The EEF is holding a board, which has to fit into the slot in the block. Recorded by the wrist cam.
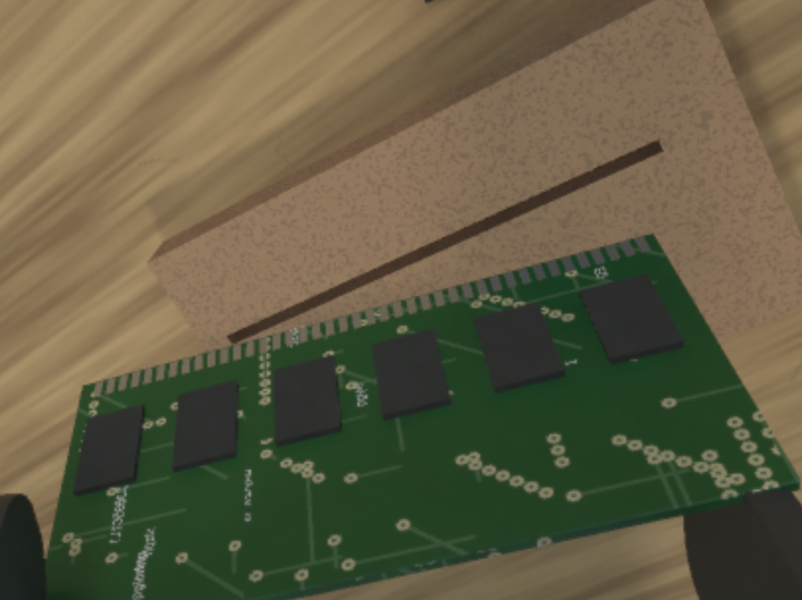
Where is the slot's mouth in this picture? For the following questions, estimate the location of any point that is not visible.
(422, 253)
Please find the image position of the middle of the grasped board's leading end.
(354, 316)
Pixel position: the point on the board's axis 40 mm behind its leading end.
(380, 516)
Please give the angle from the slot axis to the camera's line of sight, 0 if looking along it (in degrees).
26 deg
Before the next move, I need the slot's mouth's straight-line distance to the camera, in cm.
18.7 cm
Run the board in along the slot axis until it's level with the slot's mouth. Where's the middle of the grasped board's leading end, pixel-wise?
(390, 211)
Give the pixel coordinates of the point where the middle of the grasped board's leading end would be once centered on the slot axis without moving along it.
(393, 365)
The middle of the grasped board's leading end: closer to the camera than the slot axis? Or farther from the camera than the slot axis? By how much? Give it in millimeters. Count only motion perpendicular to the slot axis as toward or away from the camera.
closer, 6.0 mm
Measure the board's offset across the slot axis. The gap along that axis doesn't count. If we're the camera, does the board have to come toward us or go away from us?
away from us
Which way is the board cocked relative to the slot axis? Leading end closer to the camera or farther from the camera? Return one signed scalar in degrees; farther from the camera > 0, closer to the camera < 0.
-3
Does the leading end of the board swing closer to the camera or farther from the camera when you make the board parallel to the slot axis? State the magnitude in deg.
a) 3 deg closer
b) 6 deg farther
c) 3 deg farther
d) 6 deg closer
c
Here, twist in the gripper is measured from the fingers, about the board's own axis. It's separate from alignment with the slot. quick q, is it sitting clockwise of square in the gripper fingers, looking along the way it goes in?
no
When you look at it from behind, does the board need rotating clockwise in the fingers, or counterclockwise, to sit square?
clockwise
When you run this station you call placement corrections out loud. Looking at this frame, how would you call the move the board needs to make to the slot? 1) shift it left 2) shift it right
2
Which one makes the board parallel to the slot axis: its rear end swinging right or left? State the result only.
left
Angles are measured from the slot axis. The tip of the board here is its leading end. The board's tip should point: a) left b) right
b
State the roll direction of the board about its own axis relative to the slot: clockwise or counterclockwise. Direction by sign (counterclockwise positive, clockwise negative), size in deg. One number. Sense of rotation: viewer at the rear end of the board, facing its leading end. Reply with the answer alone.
-15
